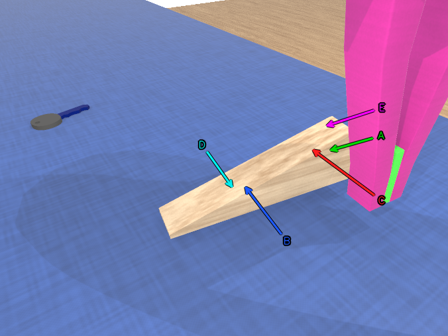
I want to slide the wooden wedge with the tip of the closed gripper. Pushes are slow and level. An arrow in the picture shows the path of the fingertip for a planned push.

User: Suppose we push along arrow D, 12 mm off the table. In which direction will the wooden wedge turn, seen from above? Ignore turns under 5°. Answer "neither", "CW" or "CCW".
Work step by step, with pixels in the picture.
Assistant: The push goes from [207, 152] to [231, 186].
In the picture, it goes mostly down.
The center of mass is at [283, 171].
The push's line passes left of the center of mass.
Pushing down, left of the center of mass, turns it counterclockwise.
Answer: CCW
